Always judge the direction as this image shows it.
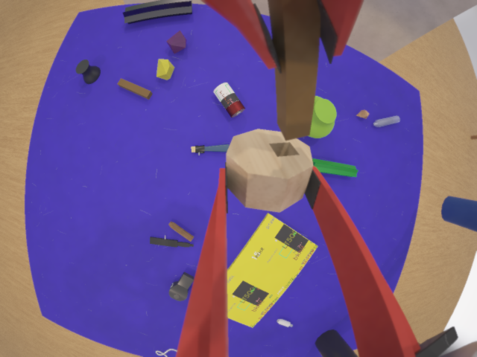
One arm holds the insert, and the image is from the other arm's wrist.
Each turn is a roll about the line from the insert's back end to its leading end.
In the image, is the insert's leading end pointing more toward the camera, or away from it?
Away
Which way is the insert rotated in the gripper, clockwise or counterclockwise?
Counterclockwise
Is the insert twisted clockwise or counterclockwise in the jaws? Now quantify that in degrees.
15.8 deg counterclockwise
